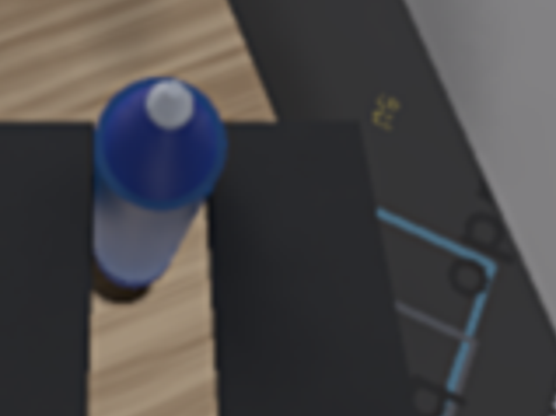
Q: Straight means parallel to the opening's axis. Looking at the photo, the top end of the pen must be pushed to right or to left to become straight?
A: right
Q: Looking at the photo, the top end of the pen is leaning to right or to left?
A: left
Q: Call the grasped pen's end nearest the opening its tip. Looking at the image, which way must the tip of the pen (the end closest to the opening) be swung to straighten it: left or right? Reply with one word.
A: left
